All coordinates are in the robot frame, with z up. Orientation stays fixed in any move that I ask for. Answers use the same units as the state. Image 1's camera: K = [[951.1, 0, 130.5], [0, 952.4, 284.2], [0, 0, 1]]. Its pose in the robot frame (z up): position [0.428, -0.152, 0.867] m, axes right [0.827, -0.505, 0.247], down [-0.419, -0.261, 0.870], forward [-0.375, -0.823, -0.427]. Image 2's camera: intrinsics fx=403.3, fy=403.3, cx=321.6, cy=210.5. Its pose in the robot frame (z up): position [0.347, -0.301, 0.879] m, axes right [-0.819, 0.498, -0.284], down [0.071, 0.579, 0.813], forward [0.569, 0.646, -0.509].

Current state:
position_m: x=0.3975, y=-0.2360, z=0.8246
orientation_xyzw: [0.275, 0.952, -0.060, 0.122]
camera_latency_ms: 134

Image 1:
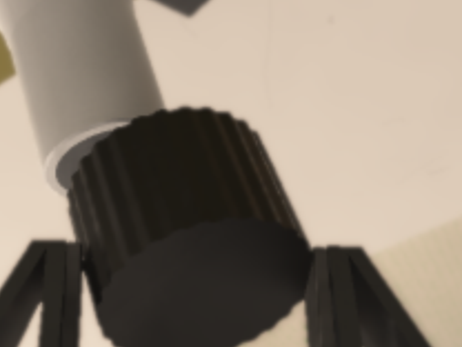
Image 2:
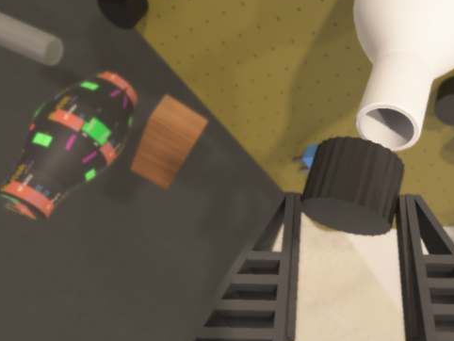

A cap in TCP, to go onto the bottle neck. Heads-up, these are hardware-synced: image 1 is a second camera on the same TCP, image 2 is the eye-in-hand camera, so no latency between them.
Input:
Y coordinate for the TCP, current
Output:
-0.2360 m

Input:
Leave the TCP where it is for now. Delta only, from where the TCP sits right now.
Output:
x=0.0000, y=0.0000, z=0.0000

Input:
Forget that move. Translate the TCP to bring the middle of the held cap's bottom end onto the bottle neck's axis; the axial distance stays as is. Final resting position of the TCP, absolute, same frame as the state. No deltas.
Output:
x=0.3908, y=-0.2380, z=0.8246
